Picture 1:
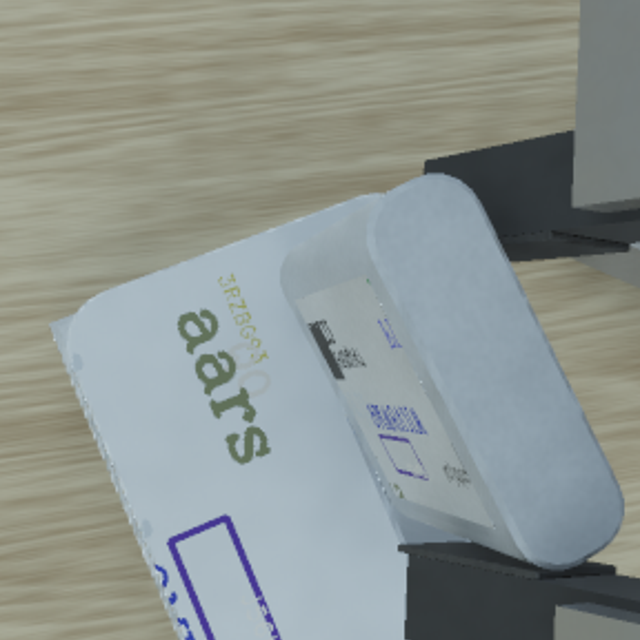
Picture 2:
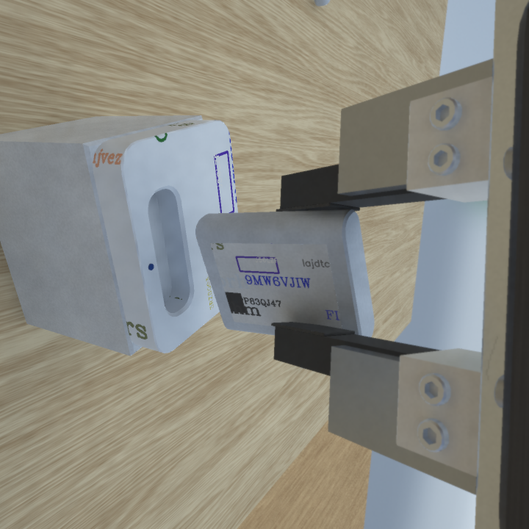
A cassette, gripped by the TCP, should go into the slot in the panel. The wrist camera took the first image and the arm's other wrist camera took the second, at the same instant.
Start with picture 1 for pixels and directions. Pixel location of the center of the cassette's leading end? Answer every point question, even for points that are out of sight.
(376, 377)
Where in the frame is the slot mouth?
(406, 420)
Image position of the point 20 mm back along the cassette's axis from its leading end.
(421, 376)
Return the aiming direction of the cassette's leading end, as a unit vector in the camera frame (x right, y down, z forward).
[-0.25, -0.01, 0.97]
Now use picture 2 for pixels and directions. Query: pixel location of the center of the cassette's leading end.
(219, 273)
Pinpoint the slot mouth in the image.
(173, 253)
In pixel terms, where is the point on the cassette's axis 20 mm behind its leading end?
(275, 276)
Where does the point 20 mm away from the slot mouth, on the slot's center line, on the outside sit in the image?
(226, 262)
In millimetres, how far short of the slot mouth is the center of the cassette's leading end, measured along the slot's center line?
13.3 mm
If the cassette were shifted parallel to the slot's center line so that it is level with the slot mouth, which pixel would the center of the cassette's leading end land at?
(185, 267)
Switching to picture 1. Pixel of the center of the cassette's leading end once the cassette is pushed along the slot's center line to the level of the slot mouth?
(357, 388)
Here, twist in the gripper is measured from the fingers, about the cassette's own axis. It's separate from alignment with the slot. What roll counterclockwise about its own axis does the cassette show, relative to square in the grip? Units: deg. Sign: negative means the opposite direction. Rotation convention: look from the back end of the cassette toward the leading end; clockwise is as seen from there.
30
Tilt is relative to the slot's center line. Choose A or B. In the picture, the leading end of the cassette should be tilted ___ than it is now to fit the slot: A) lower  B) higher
A
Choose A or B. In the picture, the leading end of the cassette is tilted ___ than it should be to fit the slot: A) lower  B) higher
B
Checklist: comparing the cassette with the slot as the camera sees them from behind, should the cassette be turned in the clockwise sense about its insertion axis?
Yes
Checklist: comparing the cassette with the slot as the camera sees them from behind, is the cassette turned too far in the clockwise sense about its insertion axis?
No
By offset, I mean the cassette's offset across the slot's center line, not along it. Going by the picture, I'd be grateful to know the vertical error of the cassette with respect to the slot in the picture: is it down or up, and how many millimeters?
Up, 4.3 mm
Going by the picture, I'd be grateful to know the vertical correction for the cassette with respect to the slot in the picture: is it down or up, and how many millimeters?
Down, 4.3 mm
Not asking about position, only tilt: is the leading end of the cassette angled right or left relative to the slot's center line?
Left
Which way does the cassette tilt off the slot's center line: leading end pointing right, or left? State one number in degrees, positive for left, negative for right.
3
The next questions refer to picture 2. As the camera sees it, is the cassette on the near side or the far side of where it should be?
the far side
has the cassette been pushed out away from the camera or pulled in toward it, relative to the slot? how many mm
pushed out away from the camera, 7.3 mm
